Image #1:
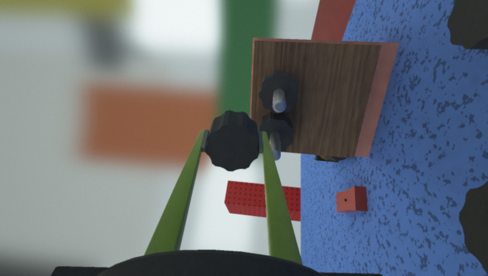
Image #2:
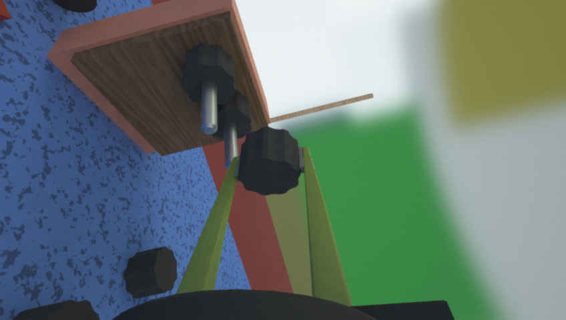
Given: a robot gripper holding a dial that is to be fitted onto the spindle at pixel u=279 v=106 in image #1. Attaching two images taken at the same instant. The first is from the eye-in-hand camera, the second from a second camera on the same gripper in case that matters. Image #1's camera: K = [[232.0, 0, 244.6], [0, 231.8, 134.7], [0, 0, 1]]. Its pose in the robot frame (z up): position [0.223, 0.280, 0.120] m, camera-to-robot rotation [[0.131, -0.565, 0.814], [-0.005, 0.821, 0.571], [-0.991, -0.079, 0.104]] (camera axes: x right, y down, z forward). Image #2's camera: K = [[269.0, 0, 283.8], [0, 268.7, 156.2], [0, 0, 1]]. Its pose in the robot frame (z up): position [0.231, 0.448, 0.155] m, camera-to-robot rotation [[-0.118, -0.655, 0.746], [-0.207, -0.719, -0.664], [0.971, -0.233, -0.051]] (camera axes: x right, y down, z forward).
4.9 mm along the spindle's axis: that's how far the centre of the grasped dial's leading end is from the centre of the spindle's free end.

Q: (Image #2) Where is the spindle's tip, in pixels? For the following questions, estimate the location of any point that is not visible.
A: (232, 167)
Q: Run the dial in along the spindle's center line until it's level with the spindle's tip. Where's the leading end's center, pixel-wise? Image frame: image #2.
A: (268, 139)
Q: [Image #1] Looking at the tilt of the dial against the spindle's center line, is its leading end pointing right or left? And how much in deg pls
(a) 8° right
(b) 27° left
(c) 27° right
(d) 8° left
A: d
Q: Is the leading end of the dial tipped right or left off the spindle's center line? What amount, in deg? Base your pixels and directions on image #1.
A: 8° left
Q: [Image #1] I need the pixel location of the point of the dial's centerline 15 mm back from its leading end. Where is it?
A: (232, 144)
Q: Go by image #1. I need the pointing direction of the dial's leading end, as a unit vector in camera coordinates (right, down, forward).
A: [0.01, -0.46, 0.89]
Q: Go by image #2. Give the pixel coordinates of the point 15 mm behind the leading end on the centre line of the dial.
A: (269, 169)
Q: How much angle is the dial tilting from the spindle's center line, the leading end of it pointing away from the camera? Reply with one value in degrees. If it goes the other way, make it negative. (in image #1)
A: -3
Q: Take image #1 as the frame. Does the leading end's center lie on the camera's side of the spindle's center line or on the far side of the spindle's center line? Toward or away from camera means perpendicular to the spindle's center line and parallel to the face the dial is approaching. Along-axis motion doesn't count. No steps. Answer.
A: Far side
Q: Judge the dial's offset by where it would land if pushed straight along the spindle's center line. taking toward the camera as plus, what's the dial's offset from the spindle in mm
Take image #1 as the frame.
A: -21.1 mm
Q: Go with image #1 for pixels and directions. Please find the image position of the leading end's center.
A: (234, 132)
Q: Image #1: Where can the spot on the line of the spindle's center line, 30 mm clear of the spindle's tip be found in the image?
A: (279, 123)
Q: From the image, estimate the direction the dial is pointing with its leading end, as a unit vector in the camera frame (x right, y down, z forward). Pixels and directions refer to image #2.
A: [-0.02, -0.76, 0.65]
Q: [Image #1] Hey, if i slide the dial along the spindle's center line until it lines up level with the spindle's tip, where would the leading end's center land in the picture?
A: (235, 129)
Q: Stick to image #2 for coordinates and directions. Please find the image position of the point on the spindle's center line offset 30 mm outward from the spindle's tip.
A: (234, 214)
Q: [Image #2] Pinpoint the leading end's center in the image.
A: (270, 146)
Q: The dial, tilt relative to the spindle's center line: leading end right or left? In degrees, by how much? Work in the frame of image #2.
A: 8° right
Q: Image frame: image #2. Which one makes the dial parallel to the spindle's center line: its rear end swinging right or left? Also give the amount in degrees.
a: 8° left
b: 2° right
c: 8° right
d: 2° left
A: c
